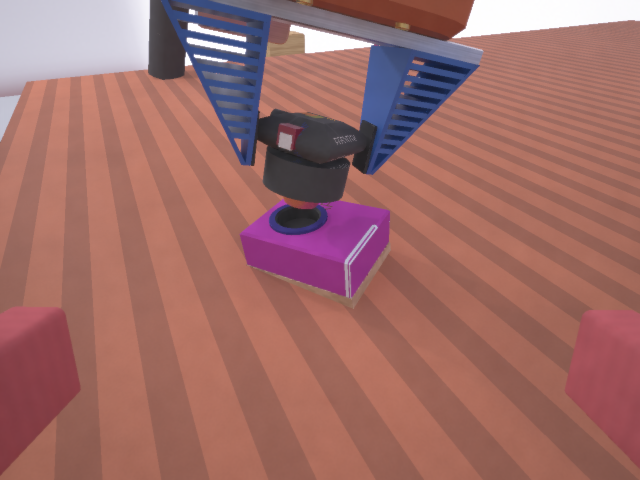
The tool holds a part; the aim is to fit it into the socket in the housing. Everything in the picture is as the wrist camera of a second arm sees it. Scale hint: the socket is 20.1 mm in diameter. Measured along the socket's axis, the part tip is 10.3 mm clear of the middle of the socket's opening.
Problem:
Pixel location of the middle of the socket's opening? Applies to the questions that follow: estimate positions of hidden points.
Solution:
(297, 215)
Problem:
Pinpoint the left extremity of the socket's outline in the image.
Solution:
(277, 218)
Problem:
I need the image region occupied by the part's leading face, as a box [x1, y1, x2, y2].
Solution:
[284, 195, 316, 209]
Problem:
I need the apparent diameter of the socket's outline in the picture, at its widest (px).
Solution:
42 px
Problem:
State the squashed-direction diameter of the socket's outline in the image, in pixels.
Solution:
21 px
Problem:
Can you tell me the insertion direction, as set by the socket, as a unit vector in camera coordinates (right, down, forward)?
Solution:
[0.08, 0.82, 0.57]
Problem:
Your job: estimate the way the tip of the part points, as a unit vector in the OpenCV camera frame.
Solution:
[-0.19, 0.87, 0.45]
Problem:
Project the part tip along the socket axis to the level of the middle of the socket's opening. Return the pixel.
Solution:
(302, 221)
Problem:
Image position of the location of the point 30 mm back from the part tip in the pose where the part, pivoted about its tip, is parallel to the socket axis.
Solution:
(292, 136)
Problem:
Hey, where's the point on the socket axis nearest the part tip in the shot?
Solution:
(295, 196)
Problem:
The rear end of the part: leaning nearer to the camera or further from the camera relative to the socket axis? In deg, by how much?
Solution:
Further, 5.9°
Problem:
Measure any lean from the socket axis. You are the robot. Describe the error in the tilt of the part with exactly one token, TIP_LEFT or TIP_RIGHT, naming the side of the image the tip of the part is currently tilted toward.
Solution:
TIP_LEFT
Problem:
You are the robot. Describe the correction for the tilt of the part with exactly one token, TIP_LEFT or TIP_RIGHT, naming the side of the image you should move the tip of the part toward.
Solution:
TIP_RIGHT
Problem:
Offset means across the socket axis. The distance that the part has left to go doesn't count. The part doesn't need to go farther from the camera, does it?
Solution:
Yes, it does.
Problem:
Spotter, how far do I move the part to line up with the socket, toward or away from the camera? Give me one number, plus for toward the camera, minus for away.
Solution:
-6.0 mm
